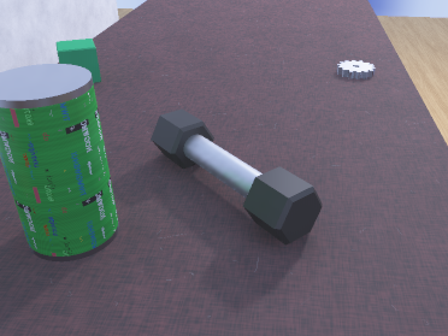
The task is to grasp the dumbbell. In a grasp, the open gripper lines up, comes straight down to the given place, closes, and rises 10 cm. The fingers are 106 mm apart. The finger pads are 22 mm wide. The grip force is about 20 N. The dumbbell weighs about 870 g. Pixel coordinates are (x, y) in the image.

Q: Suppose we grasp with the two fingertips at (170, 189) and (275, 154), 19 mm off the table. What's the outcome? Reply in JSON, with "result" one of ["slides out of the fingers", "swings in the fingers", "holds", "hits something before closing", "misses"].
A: {"result": "holds"}
